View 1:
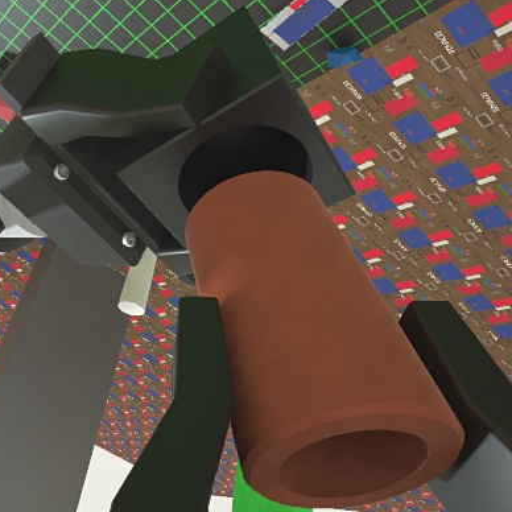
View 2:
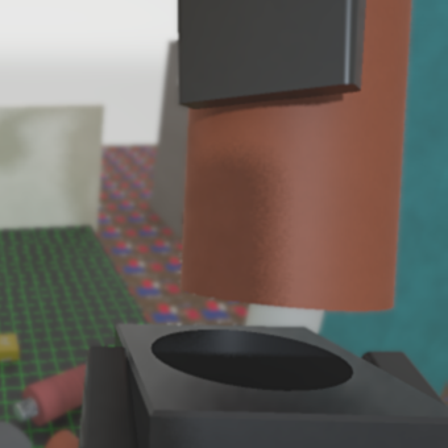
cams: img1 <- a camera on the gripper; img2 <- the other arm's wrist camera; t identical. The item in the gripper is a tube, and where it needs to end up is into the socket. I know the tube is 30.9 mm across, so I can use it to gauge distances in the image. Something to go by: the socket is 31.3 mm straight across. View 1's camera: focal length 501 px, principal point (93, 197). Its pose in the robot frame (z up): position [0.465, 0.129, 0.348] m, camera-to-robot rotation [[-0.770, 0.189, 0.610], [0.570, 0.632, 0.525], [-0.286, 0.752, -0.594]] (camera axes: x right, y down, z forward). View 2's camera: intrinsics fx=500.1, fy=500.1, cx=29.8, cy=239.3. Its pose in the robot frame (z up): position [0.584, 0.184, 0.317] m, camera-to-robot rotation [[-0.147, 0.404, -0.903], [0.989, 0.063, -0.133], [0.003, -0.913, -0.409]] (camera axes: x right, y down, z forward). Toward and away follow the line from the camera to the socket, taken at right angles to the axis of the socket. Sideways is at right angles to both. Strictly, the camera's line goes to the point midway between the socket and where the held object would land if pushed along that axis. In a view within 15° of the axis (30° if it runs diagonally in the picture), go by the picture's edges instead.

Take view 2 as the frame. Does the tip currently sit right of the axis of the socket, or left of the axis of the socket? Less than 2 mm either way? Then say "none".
Right

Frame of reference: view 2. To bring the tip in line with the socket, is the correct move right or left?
Left

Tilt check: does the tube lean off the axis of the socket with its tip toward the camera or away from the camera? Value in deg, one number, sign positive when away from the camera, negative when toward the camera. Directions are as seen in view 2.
-5

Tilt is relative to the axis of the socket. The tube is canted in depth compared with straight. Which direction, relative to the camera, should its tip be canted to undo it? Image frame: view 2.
Away from the camera
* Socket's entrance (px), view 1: (244, 182)
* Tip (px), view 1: (252, 226)
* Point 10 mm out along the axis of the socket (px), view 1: (251, 208)
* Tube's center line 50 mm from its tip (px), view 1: (343, 447)
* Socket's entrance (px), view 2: (244, 354)
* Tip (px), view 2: (277, 294)
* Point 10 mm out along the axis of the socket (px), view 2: (247, 296)
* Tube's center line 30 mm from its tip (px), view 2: (287, 110)
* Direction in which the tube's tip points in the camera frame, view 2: [-0.04, 1.00, 0.03]
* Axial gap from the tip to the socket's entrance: 10.9 mm
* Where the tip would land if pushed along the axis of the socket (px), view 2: (274, 359)
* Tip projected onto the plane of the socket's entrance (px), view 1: (244, 197)
